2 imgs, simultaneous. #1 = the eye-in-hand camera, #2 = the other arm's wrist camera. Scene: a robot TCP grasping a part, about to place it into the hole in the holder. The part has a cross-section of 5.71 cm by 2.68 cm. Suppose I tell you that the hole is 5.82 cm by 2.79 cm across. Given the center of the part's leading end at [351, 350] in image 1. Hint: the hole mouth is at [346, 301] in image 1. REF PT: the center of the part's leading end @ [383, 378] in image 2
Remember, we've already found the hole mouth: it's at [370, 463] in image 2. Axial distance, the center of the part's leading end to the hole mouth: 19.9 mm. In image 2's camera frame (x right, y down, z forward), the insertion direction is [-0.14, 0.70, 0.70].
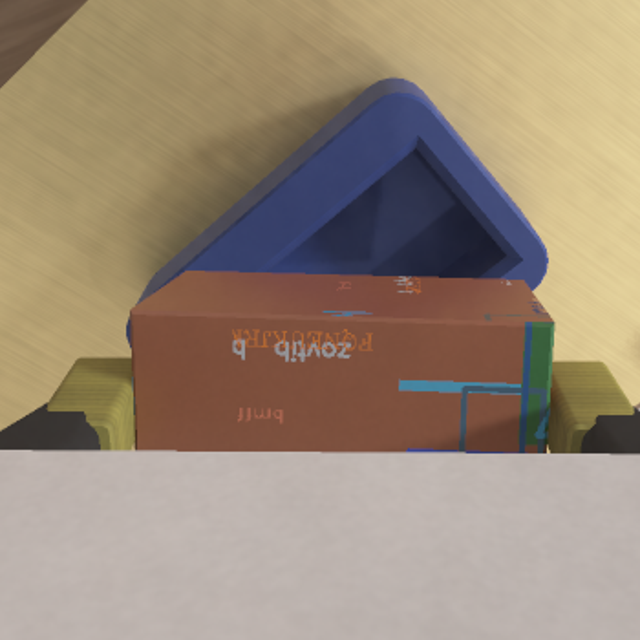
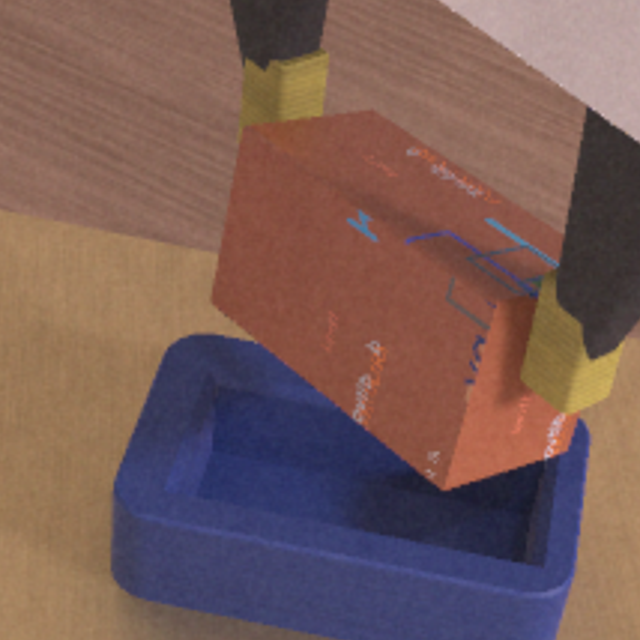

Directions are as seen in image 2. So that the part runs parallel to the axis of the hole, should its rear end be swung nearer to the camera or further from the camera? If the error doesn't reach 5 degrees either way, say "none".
Nearer

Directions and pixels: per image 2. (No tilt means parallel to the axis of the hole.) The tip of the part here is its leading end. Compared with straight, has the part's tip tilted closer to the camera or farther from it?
Closer to the camera.

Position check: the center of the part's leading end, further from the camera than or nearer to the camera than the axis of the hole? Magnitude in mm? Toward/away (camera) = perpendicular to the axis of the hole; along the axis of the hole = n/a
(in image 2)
1.3 mm nearer

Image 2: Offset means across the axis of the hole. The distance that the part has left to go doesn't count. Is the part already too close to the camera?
Yes

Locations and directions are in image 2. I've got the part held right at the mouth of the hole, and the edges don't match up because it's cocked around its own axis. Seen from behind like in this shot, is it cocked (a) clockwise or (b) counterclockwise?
a

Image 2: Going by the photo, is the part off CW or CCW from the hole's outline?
It's off 41.5° CW.

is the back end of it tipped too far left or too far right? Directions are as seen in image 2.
right

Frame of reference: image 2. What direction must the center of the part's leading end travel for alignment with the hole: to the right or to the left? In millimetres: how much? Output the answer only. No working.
0.1 mm right
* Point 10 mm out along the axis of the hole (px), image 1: [346, 322]
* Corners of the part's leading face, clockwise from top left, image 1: [190, 273], [519, 282], [511, 427], [193, 415]
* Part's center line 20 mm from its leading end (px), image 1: [343, 386]
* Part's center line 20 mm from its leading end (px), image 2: [412, 266]
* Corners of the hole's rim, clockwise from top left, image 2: [217, 376], [549, 444], [533, 556], [179, 484]
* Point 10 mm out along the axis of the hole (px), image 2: [377, 419]
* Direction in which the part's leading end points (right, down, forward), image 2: [-0.22, 0.81, 0.55]
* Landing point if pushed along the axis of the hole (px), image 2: [368, 468]
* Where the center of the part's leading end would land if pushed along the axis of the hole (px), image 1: [350, 305]

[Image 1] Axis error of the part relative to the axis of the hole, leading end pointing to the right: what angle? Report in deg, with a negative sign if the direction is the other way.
4.1

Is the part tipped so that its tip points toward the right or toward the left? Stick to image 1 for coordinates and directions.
Its tip points toward the right.

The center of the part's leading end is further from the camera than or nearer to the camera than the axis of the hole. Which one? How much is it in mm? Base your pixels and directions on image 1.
1.0 mm further
